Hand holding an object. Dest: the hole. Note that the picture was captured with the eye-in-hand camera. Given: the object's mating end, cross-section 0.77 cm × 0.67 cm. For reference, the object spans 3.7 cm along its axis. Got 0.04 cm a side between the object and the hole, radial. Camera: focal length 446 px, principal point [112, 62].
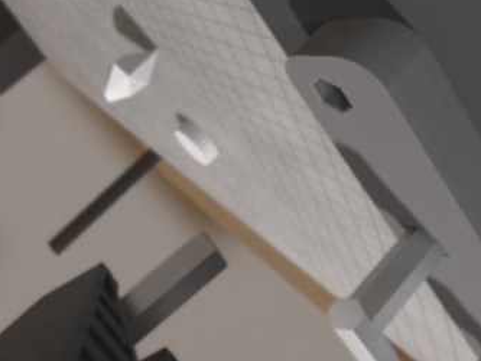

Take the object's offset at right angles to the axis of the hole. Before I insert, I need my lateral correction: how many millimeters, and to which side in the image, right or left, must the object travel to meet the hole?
4 mm, left
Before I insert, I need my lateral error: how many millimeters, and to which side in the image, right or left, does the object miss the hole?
4 mm, right
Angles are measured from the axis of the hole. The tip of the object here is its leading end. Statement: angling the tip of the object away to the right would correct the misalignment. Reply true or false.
false
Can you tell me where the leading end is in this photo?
[214, 246]
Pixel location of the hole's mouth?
[330, 95]
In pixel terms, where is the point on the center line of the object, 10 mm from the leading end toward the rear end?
[169, 284]
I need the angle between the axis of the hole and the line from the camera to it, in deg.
62
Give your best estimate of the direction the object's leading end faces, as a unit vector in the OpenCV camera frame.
[0.80, -0.58, 0.15]
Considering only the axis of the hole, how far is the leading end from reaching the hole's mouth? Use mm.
36 mm
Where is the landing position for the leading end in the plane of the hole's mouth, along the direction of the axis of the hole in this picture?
[348, 108]
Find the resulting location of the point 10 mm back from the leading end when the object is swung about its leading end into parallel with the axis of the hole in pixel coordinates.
[173, 289]
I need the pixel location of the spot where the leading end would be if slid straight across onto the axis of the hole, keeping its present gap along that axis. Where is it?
[197, 229]
